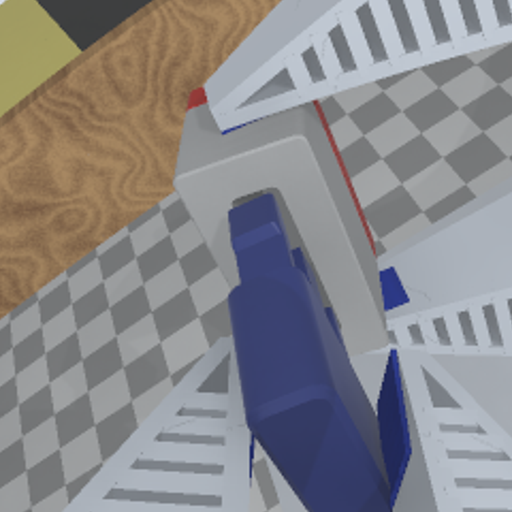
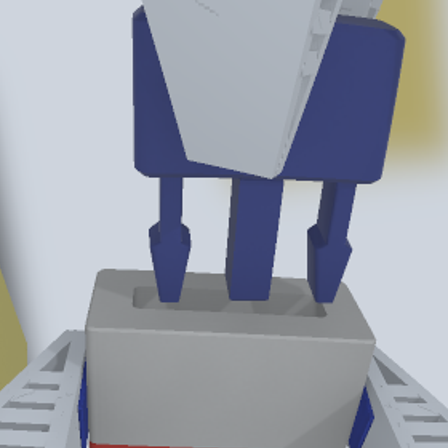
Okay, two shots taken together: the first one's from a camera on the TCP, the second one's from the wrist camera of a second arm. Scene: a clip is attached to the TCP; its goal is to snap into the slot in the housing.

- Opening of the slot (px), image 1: [290, 269]
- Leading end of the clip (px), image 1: [285, 267]
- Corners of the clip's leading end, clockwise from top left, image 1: [226, 211], [271, 191], [336, 318], [296, 334]
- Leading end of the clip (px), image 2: [245, 289]
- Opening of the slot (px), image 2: [230, 301]
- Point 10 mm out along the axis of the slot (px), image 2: [236, 243]
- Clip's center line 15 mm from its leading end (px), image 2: [254, 205]
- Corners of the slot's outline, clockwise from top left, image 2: [134, 285], [318, 295], [328, 317], [131, 308]
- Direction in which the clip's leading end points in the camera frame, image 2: [-0.01, 0.74, 0.67]
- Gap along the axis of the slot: 2 mm
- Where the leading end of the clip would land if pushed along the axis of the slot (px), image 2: [244, 301]
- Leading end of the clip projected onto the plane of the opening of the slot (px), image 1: [285, 259]
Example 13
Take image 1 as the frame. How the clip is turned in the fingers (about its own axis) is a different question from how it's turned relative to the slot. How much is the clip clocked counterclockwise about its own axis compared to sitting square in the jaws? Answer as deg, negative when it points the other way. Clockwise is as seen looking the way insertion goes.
+28
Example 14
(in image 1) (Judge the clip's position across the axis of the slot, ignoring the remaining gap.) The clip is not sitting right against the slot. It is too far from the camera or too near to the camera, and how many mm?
Too near to the camera, by 2 mm.
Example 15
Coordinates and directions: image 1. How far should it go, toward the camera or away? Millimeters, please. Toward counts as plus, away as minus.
-2 mm
